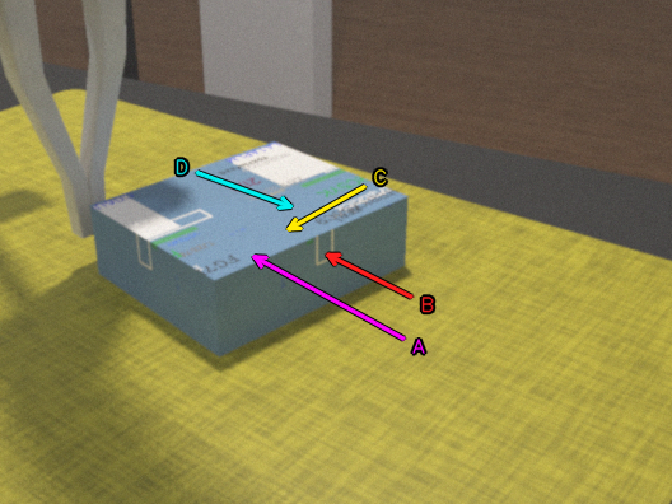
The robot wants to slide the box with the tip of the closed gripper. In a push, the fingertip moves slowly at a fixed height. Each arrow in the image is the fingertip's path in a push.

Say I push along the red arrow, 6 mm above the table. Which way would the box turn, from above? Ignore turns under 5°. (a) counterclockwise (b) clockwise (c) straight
a
